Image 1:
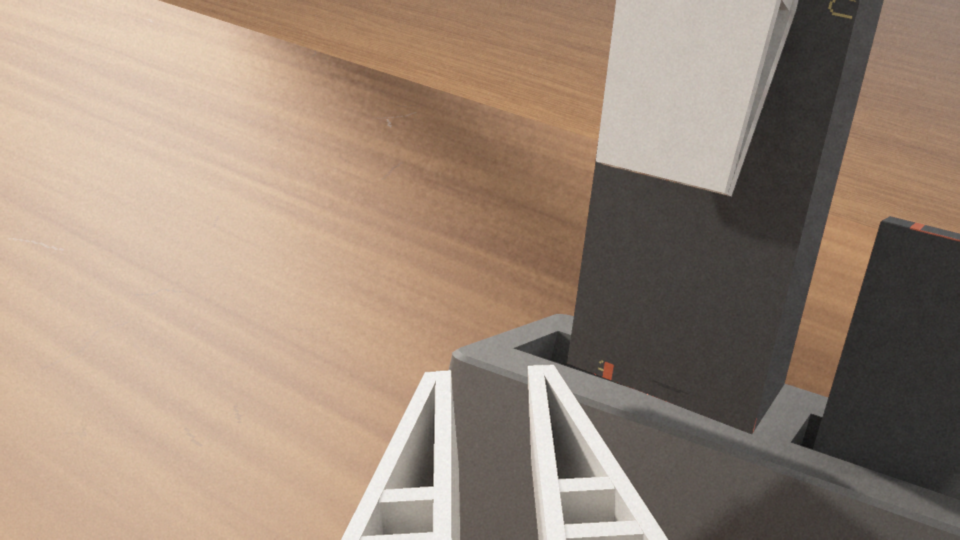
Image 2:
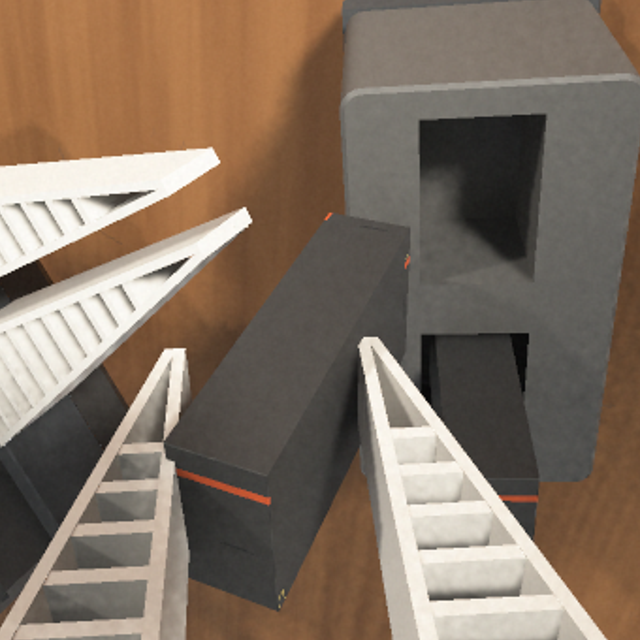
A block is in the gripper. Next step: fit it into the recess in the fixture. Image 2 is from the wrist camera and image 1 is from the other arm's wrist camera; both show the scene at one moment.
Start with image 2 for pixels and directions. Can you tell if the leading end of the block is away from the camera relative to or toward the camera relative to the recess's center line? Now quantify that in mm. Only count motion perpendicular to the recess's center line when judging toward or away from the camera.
9.1 mm away
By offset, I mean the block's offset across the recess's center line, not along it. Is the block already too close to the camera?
No
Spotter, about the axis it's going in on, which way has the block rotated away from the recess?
Clockwise
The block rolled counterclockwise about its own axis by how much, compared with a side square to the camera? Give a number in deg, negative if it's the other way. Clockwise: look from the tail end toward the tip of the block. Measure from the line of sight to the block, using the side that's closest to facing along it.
23.5
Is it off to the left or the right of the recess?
left
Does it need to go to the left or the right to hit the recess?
right
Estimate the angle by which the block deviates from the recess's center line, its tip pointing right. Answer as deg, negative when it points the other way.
19.0
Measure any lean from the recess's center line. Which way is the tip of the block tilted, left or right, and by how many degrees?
Right, 19.0 degrees
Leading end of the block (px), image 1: (675, 374)
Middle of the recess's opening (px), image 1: (628, 369)
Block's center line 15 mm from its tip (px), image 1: (695, 272)
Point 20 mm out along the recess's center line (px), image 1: (662, 238)
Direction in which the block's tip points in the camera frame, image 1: [-0.08, 0.87, 0.48]
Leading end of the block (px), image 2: (369, 284)
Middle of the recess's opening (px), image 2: (479, 205)
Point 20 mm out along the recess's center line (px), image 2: (493, 277)
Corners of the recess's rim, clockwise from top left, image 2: (419, 119), (546, 113), (533, 282), (420, 285)
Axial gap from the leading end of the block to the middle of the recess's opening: 6.0 mm
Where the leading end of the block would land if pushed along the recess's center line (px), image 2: (369, 263)
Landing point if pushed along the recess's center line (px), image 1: (663, 418)
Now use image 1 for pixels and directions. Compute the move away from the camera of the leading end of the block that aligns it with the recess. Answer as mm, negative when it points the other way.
19.3
